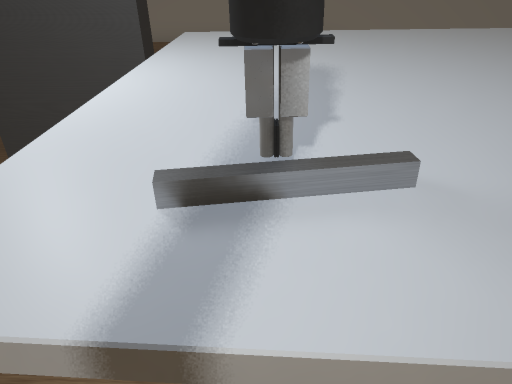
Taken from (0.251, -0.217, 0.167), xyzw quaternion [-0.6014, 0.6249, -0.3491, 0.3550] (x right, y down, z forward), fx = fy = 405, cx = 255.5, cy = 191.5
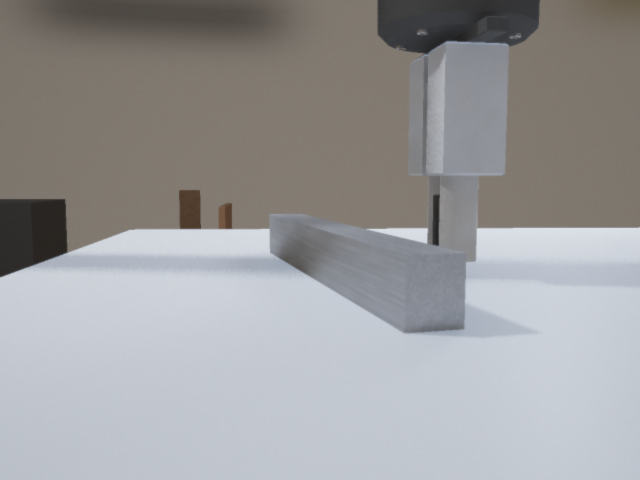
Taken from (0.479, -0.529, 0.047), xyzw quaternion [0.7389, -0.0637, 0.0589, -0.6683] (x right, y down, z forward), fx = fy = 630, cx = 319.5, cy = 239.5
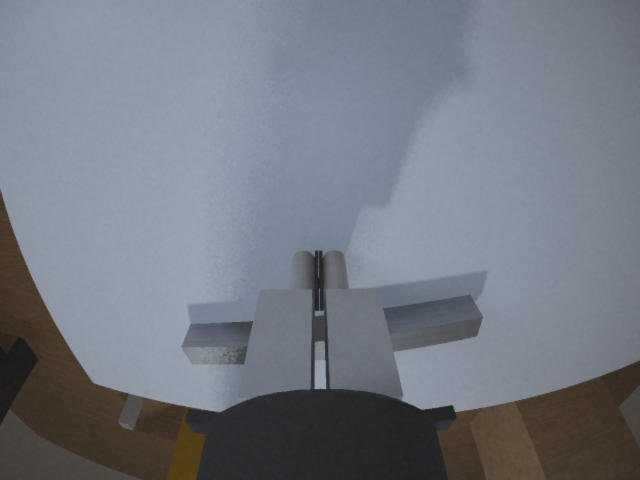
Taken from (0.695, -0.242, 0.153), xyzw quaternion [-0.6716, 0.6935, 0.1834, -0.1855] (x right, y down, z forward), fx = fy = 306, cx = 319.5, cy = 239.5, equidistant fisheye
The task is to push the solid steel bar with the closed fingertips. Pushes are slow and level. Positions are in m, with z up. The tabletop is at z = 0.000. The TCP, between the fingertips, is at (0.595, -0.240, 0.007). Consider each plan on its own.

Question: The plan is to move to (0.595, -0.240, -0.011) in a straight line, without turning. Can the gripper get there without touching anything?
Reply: No.

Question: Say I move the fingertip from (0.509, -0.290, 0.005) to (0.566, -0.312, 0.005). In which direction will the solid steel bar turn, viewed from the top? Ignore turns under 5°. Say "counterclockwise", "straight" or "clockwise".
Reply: counterclockwise

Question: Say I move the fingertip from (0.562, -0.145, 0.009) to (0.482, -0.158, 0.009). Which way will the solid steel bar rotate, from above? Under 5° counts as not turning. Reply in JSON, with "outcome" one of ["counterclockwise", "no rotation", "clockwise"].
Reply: {"outcome": "counterclockwise"}

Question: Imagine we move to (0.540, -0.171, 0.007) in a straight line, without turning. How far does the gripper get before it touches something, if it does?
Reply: About 0.074 m

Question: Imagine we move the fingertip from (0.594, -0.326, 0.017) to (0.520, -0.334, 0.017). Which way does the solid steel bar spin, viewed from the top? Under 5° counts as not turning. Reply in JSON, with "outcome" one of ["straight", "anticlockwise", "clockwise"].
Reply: {"outcome": "clockwise"}

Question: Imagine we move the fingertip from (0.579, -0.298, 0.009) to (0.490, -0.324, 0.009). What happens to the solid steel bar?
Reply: It slides, and turns clockwise by about 30° (seen from above).

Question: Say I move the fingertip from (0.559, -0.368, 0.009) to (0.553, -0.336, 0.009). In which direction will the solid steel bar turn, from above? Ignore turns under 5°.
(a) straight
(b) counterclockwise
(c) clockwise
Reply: a

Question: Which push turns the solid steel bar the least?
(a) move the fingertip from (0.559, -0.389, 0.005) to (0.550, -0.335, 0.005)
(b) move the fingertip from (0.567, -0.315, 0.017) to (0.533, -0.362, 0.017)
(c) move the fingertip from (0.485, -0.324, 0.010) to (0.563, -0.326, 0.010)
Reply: (a)

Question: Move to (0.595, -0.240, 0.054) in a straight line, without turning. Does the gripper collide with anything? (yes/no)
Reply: no
